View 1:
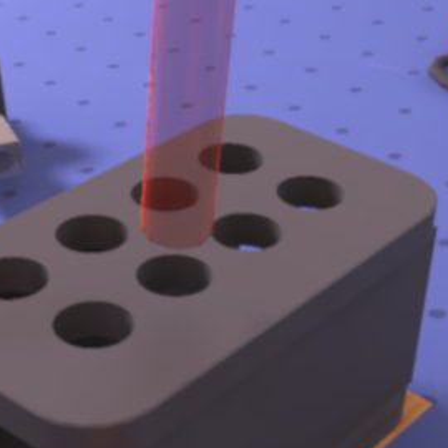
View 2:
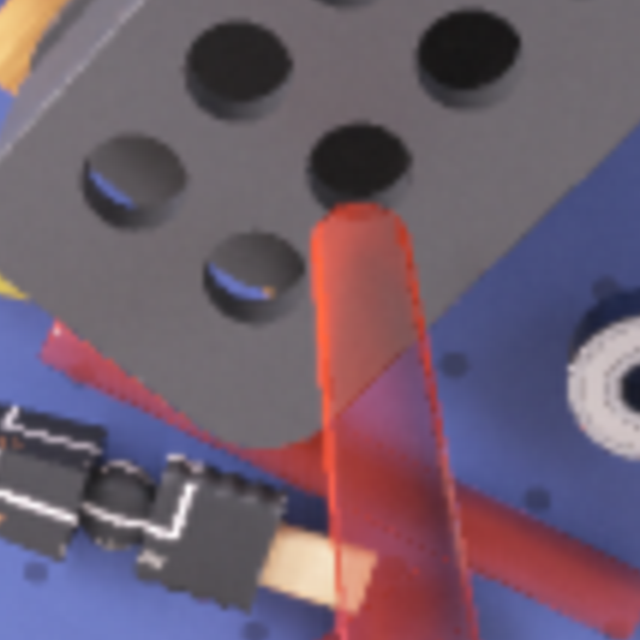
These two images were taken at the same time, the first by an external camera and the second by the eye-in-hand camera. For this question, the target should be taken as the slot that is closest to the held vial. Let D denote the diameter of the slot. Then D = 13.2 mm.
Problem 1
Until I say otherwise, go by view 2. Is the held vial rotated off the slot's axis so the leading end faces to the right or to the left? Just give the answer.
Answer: left

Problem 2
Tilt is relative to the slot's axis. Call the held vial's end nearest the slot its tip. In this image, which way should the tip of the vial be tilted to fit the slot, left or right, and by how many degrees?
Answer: Right, 2.9 degrees

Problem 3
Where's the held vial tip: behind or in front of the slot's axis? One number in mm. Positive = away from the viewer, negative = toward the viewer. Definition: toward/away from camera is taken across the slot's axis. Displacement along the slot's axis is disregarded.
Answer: 4.2

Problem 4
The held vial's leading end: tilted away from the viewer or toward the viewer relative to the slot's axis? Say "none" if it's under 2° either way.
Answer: none
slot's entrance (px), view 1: (174, 275)
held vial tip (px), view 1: (176, 231)
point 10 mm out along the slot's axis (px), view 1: (175, 224)
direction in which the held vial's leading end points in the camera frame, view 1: [-0.10, 0.80, 0.59]
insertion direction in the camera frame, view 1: [-0.05, 0.81, 0.59]
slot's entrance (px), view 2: (360, 172)
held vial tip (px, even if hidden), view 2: (360, 243)
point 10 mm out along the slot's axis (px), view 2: (360, 206)
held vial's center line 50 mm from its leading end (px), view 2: (388, 473)
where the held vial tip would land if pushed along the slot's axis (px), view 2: (360, 204)
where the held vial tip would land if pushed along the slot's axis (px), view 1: (174, 288)
